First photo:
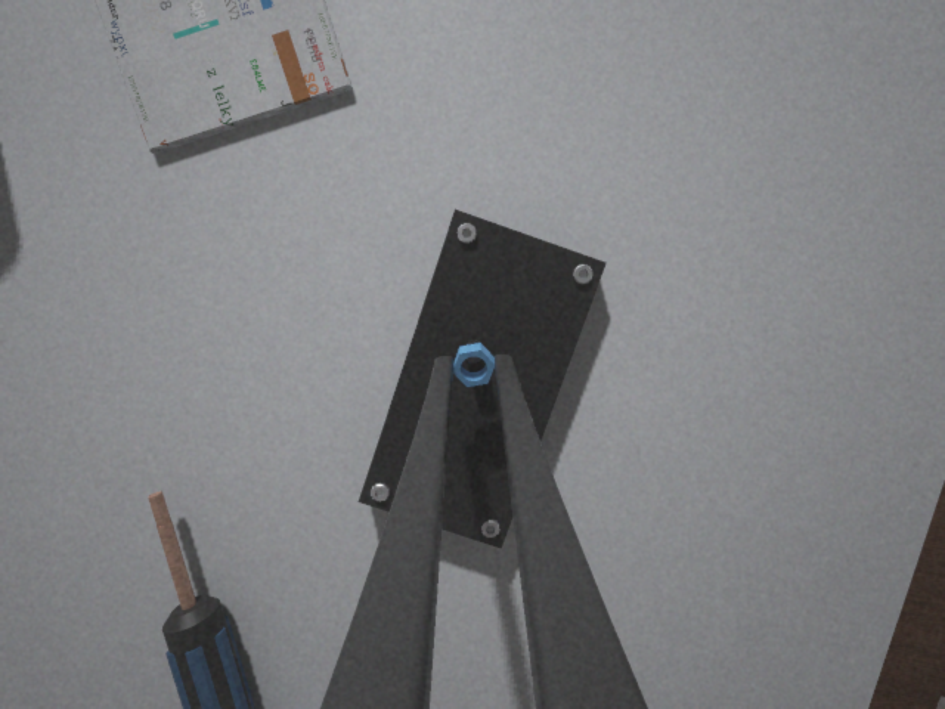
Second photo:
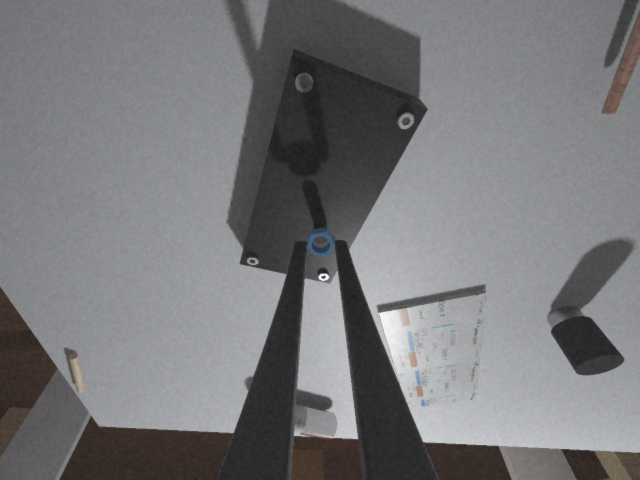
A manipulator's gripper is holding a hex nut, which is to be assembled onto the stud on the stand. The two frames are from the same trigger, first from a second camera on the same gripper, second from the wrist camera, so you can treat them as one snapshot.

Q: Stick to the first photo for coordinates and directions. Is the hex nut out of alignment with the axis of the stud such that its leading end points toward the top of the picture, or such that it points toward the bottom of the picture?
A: up

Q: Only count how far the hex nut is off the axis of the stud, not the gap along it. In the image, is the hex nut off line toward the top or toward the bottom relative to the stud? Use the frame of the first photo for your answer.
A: Toward the bottom

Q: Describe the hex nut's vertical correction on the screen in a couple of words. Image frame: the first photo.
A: Move it up
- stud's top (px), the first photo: (473, 352)
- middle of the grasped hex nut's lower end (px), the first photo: (473, 360)
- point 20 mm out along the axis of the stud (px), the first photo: (473, 361)
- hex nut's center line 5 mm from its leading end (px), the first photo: (473, 368)
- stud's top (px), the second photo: (320, 238)
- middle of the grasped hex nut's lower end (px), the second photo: (320, 239)
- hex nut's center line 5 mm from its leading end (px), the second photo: (320, 244)
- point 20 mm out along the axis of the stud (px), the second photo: (321, 276)
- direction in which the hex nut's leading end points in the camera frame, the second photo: [-0.01, -0.40, 0.92]
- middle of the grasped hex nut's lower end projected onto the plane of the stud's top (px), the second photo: (320, 235)
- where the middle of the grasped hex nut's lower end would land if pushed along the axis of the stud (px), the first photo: (473, 359)
